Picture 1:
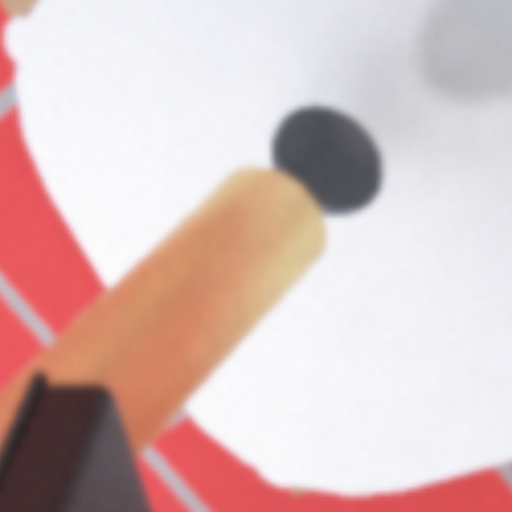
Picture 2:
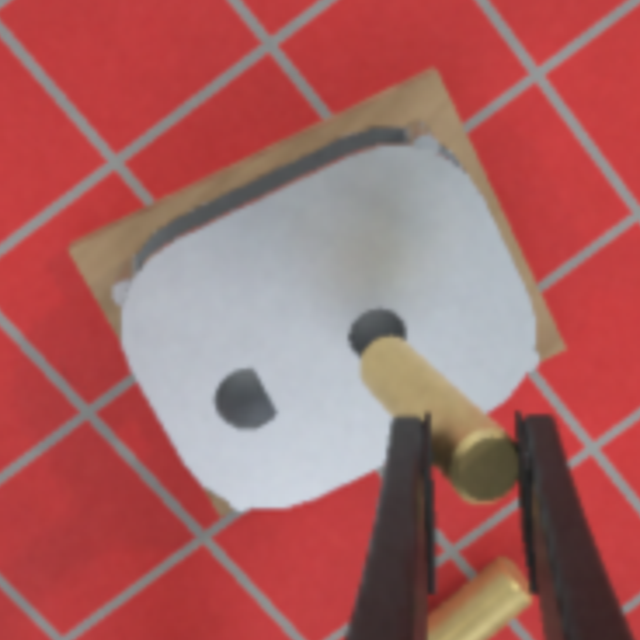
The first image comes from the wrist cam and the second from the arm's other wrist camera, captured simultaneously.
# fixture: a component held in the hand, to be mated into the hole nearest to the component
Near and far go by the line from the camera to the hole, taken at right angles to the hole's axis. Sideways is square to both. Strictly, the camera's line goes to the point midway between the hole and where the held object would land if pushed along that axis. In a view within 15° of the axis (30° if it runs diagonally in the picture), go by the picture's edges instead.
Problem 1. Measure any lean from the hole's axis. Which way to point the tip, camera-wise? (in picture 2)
Toward the camera.

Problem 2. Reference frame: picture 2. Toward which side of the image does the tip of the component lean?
Left
